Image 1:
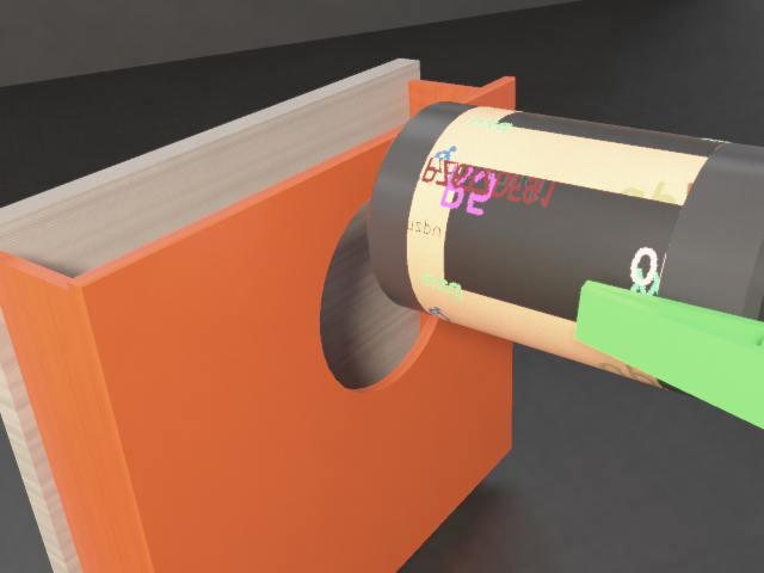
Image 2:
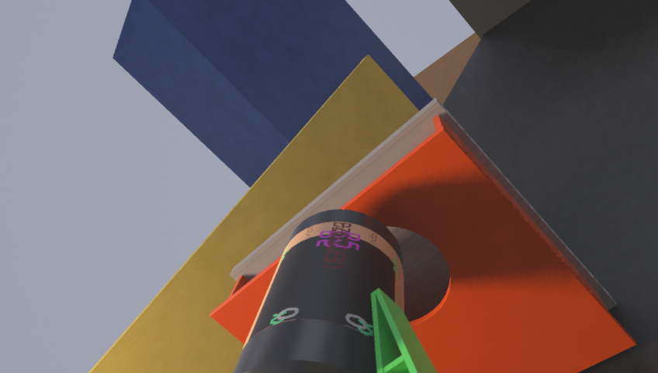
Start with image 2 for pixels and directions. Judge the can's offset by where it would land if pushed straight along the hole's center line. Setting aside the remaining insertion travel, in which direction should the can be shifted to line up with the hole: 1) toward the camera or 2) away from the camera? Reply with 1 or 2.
2
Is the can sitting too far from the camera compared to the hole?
No
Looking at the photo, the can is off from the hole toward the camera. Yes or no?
Yes
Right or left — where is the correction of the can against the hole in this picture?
Right
